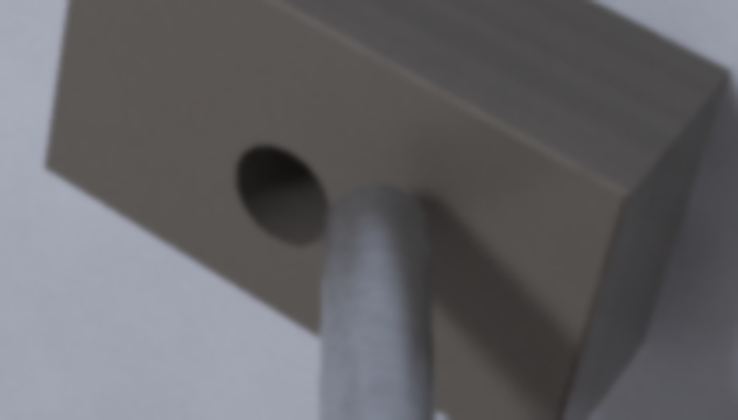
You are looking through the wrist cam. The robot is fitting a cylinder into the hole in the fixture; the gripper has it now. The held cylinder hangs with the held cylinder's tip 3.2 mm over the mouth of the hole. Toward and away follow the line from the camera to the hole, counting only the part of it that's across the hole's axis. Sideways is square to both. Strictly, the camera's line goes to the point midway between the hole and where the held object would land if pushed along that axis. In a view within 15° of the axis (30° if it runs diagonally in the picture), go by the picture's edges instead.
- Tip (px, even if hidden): [376, 220]
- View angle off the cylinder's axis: 35°
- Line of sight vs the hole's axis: 48°
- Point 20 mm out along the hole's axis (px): [105, 365]
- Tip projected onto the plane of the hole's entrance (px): [401, 194]

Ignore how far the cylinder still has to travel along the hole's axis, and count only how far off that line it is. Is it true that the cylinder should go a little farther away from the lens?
Yes

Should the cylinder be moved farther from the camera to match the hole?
Yes

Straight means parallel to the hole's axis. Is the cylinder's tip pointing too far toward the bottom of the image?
No

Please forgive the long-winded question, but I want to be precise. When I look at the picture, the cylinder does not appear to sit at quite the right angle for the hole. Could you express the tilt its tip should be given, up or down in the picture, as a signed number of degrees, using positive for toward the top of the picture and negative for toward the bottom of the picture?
-23°

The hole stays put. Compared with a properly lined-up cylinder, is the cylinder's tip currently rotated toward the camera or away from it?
The tip is rotated 21° away from the camera.
